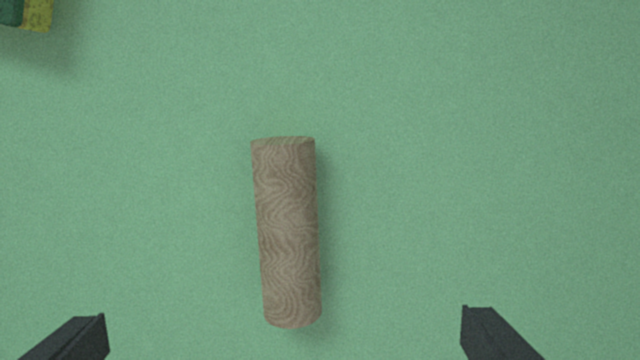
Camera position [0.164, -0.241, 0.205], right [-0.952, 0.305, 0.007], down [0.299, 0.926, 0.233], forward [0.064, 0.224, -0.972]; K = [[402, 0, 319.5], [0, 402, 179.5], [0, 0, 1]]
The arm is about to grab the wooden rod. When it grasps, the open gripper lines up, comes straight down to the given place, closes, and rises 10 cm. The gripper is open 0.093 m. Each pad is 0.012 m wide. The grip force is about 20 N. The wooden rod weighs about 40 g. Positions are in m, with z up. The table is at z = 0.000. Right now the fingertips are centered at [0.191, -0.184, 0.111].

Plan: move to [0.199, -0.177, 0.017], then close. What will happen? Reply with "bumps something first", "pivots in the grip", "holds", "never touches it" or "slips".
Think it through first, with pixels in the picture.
Open fingertips: [195, 234] and [383, 229]
Their height above the table: 0.017 m
Way in: clear.
The fingers overlap it by 0.013 m from their tips.
Width at the pads: 0.029 m
Once gripped, the pads press on it about 10° from head-on.
Weight: about 40 g
Center of mass: [288, 230], 0.000 m horizontally from the middle of where it's gripped
The pads can hold that.
Answer: holds

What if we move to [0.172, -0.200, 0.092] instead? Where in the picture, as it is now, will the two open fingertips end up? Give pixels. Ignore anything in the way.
[175, 230] and [488, 223]

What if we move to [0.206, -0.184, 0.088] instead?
[102, 301] and [391, 294]

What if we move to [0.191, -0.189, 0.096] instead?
[125, 287] and [439, 280]

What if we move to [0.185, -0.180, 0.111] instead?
[138, 339] and [488, 331]

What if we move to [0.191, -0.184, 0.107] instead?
[114, 324] and [455, 316]

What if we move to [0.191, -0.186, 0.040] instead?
[188, 229] and [402, 224]
